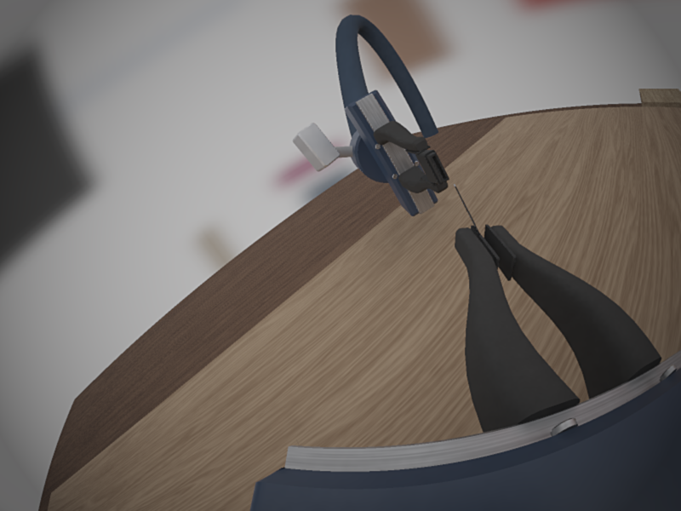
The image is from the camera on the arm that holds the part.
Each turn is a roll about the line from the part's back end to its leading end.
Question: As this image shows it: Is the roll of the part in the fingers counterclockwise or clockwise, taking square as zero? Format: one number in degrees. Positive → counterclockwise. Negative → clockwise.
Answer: 28
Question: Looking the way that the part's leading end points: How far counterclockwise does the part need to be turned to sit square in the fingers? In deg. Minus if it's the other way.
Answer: -28
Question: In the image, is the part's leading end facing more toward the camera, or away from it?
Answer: Away
